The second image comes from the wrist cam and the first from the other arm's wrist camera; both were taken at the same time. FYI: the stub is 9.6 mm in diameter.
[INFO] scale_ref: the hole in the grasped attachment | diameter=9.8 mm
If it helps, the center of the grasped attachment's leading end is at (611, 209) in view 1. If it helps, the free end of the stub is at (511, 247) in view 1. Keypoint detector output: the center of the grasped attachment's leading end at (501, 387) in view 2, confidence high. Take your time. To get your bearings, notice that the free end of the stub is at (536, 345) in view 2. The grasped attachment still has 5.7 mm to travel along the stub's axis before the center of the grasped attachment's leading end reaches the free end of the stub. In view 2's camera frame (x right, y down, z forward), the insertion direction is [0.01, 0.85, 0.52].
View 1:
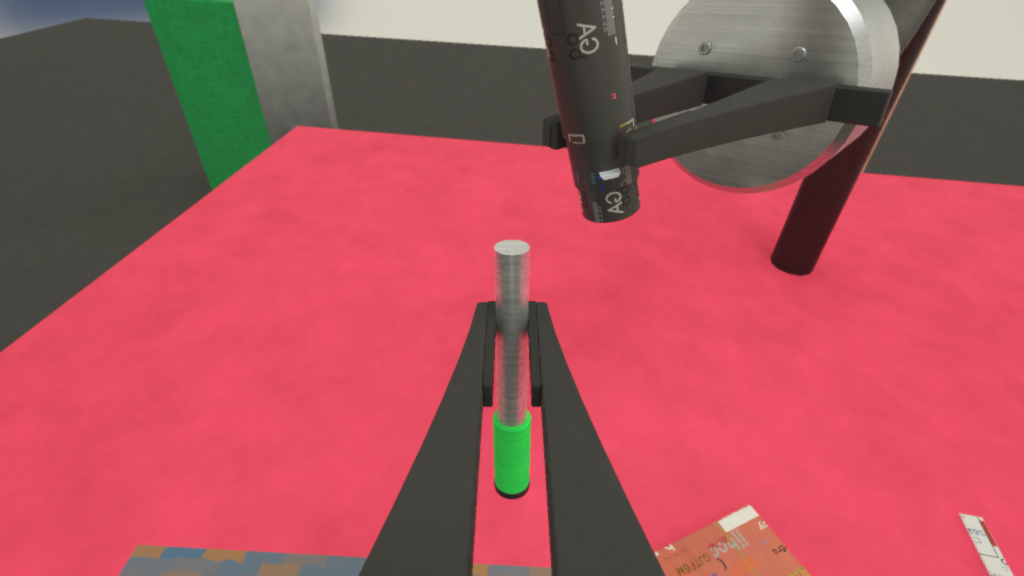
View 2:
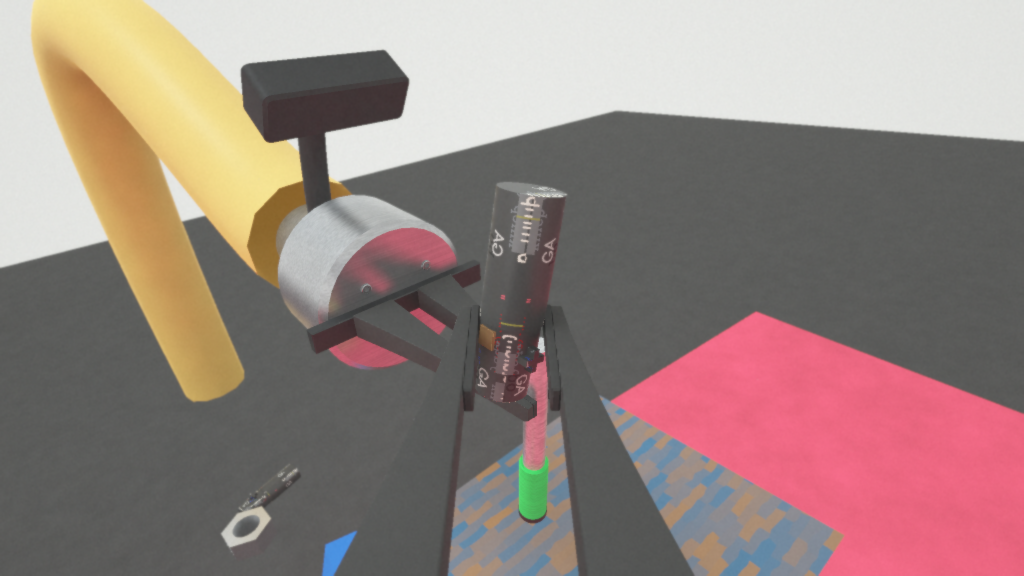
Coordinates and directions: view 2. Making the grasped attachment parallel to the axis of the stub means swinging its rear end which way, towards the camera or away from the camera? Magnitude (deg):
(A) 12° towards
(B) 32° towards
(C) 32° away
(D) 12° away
A
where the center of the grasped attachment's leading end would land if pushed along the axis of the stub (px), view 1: (609, 228)
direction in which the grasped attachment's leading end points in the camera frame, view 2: [-0.14, 0.93, 0.34]
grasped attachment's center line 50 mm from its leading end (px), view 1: (581, 16)
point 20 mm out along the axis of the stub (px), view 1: (511, 174)
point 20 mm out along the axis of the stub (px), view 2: (537, 298)
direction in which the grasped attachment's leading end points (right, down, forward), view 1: [0.24, 0.81, 0.53]
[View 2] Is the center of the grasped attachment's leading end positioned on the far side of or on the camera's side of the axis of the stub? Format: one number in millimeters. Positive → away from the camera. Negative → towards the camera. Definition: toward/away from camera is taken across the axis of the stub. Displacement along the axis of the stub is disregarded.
-28.6
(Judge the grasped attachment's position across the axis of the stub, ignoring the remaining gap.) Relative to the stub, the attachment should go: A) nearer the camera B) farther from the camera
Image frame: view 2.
B
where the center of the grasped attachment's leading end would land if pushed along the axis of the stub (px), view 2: (501, 401)
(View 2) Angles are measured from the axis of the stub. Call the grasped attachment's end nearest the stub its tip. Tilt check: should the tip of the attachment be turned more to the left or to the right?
right
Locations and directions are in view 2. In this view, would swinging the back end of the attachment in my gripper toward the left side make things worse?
No
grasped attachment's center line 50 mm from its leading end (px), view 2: (525, 229)
